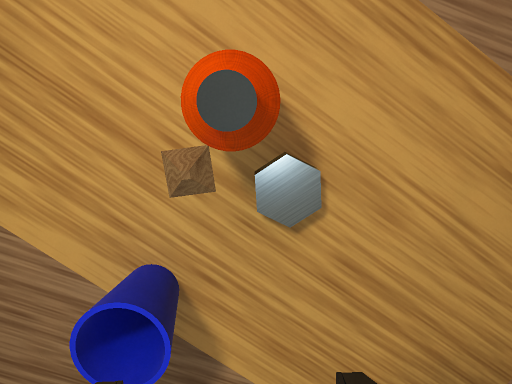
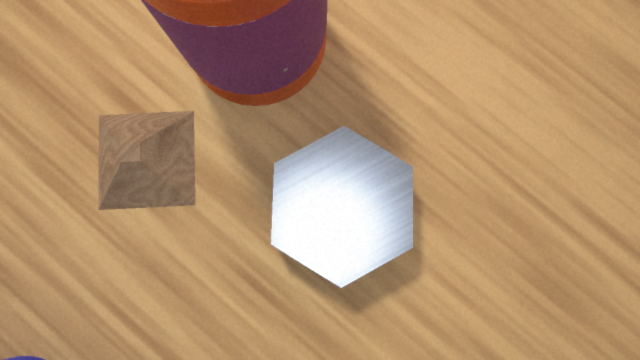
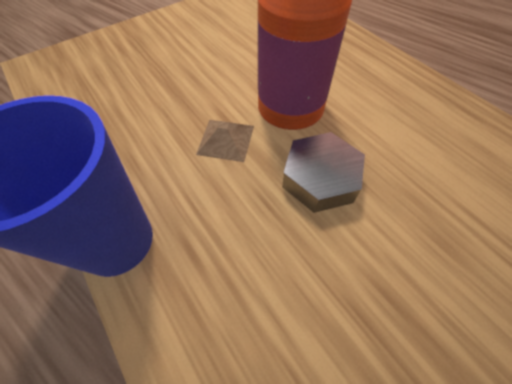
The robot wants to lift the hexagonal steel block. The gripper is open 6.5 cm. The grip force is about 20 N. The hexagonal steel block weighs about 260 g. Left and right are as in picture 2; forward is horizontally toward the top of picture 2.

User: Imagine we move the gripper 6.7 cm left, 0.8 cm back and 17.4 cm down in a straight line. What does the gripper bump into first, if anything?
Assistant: The cup
